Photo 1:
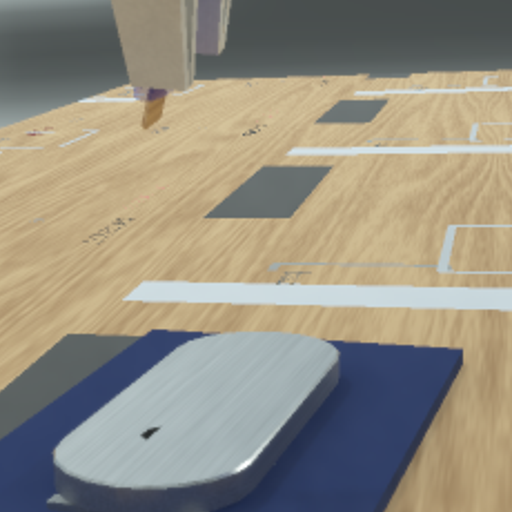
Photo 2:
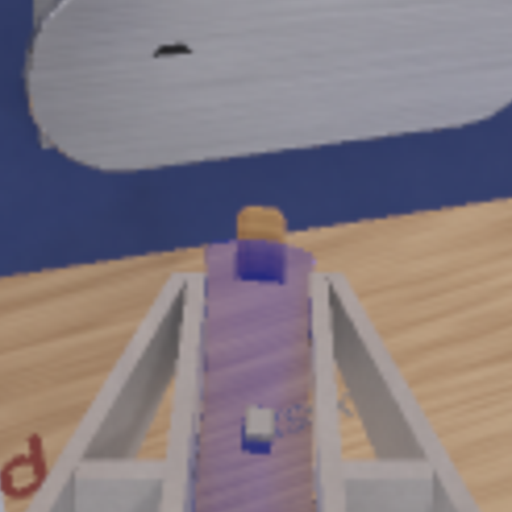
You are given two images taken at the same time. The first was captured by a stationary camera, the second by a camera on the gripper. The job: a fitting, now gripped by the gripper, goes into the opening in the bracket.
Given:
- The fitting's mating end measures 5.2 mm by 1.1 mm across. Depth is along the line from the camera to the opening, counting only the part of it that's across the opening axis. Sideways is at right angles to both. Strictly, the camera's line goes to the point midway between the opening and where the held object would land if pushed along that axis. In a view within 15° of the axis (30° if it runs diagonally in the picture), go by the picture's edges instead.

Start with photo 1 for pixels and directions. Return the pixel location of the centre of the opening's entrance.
(149, 432)

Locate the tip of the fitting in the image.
(149, 123)

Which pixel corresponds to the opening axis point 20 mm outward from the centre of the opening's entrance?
(144, 310)

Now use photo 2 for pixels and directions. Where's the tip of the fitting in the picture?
(262, 210)

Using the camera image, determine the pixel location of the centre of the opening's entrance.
(172, 49)

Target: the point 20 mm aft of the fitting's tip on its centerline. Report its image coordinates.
(257, 369)

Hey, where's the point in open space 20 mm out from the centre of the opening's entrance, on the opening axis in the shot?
(200, 100)

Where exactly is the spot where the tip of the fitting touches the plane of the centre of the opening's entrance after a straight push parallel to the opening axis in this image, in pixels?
(177, 60)

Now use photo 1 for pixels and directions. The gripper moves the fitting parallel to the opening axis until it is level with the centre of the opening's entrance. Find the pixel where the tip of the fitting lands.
(161, 432)

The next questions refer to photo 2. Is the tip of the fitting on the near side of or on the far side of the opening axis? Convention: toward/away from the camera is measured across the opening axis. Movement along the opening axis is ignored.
far side

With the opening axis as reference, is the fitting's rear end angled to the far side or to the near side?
far side

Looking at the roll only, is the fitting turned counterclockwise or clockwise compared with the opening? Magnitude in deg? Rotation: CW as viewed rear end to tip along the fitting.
Unclear from this view: probably between 13° clockwise and 15° counterclockwise. I'd look again from closer, or from another side.

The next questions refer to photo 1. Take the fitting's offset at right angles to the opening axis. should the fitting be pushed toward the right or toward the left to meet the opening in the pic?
toward the left

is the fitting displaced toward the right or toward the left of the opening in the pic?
toward the right
